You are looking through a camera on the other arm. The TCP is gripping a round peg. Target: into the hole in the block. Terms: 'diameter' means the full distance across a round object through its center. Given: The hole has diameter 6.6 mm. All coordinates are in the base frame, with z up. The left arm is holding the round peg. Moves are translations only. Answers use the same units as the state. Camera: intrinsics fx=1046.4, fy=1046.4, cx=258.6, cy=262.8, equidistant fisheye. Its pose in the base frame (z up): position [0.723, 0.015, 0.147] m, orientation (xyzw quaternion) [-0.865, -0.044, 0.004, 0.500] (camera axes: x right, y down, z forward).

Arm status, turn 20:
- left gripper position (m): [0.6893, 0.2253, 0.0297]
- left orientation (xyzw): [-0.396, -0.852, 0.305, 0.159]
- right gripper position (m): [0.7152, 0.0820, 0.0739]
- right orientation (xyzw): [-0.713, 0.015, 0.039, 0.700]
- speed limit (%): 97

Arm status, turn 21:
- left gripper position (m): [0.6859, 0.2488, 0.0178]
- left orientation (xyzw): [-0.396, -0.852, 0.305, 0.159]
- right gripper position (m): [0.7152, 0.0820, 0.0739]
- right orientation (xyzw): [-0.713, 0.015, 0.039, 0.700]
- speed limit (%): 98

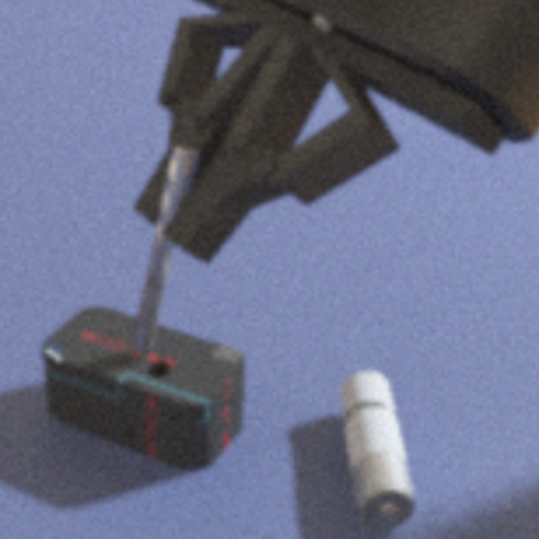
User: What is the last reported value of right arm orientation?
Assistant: [-0.713, 0.015, 0.039, 0.700]

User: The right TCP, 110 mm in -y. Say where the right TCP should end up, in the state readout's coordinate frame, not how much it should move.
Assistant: [0.7152, -0.0280, 0.0739]
